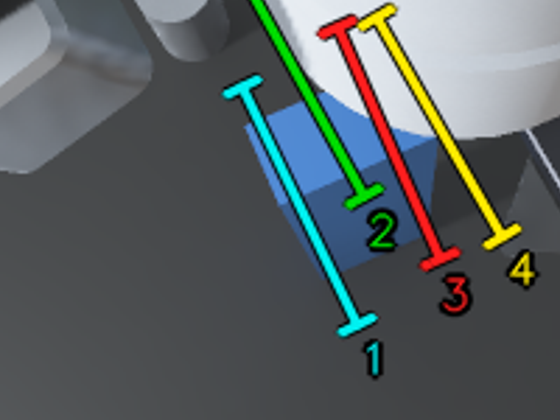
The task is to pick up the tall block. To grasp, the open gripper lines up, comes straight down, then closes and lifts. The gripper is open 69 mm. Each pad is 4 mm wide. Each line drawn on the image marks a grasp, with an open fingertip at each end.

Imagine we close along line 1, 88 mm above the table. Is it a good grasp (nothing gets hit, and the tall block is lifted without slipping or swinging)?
Yes
